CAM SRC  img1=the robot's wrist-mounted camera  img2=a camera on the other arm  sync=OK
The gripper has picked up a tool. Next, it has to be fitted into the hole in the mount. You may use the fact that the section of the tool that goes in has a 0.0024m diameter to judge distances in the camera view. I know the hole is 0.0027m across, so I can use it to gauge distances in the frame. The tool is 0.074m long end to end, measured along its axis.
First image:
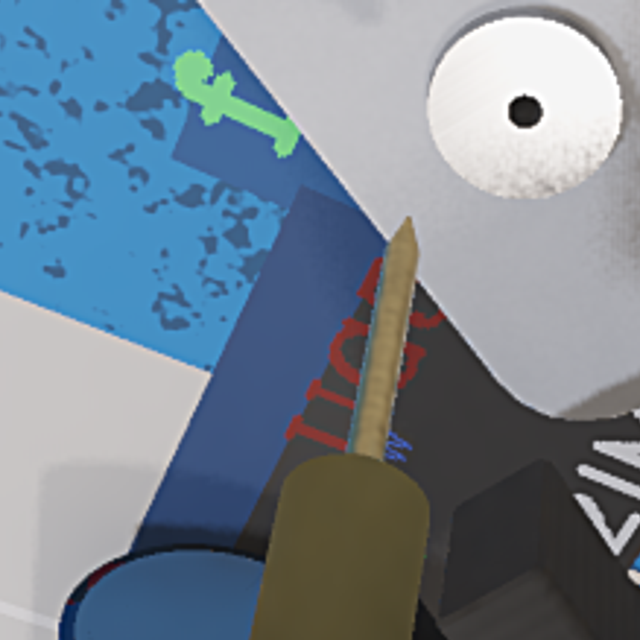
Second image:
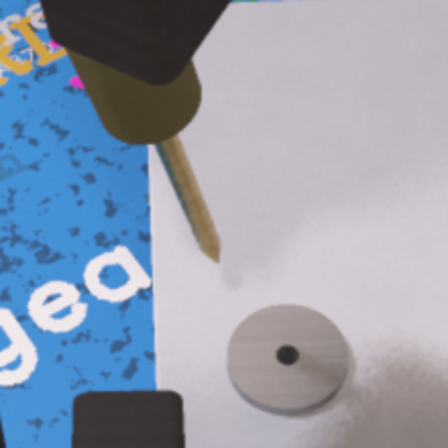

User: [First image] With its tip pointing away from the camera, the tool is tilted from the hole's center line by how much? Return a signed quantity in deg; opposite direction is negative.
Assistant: -9

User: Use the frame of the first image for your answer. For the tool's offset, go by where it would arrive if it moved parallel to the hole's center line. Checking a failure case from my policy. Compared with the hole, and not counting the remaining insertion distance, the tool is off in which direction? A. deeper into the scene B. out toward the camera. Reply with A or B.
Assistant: A

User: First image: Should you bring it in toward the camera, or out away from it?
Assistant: In toward the camera

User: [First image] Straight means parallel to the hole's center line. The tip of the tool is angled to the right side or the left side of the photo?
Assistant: It is angled to the right side.
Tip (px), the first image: (409, 217)
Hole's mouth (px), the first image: (525, 111)
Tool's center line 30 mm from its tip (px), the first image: (347, 554)
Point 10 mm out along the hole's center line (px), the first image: (530, 182)
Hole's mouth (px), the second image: (287, 355)
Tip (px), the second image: (217, 262)
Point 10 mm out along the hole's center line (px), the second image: (290, 306)
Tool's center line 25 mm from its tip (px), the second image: (153, 110)
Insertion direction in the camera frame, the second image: [-0.01, 0.43, 0.90]
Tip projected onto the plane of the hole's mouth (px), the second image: (221, 330)
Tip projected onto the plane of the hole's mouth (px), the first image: (410, 121)

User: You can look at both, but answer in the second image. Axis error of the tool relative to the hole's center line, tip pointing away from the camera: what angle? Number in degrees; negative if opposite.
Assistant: 5

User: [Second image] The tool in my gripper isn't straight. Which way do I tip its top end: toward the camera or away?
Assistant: Away from the camera.
